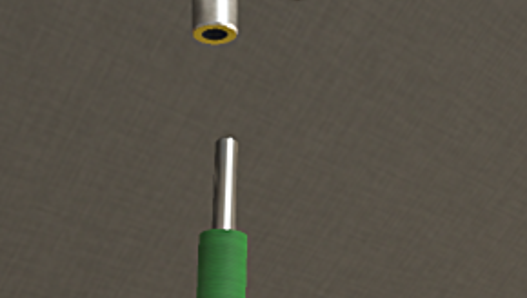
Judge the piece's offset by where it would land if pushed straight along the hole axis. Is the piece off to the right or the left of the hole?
It's off to the right.
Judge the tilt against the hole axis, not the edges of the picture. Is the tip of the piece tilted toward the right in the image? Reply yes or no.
yes
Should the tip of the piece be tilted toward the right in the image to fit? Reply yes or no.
no
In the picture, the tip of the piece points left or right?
right
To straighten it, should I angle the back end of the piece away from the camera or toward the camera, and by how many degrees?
Away from the camera, 5 degrees
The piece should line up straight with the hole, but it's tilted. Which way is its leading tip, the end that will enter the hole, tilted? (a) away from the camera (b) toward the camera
a
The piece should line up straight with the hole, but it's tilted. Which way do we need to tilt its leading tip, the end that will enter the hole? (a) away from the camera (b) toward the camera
b
